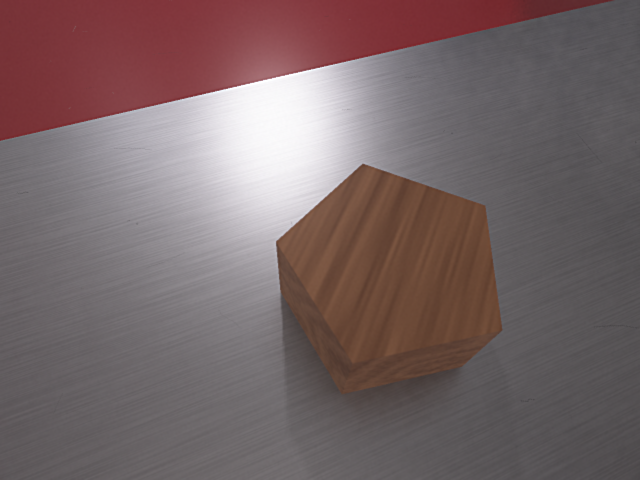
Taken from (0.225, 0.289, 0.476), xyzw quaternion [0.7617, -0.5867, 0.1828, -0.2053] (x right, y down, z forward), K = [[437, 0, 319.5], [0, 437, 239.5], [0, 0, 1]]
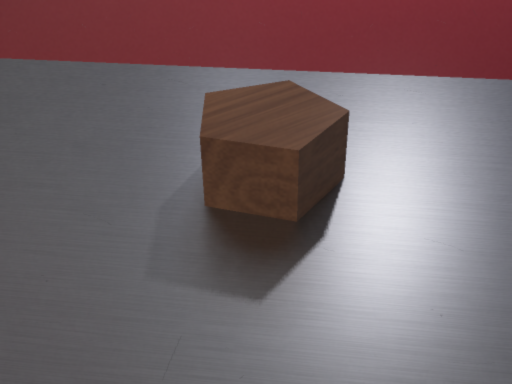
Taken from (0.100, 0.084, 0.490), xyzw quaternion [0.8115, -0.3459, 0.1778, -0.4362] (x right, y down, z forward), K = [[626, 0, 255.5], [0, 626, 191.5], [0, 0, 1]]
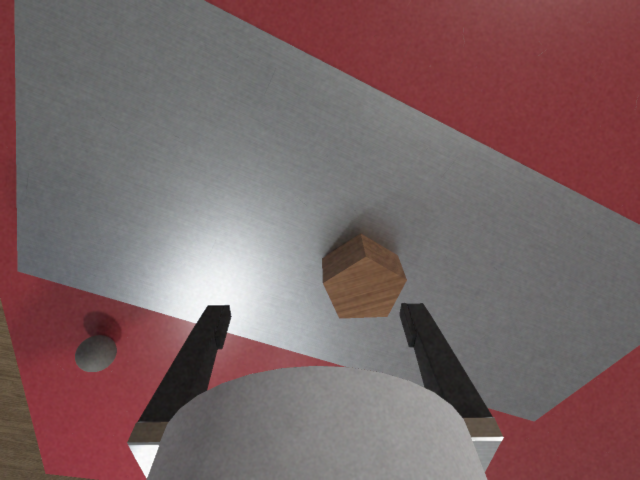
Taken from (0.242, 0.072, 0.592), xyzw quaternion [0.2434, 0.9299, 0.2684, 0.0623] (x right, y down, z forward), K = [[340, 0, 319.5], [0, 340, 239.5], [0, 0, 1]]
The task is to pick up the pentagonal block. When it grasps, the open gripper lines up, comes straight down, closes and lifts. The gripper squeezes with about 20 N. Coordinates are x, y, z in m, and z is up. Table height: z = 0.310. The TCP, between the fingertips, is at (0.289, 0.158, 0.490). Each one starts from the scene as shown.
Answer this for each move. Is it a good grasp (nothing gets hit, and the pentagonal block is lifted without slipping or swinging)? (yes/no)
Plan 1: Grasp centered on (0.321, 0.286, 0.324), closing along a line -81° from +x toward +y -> no
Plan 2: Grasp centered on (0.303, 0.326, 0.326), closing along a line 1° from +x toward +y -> no
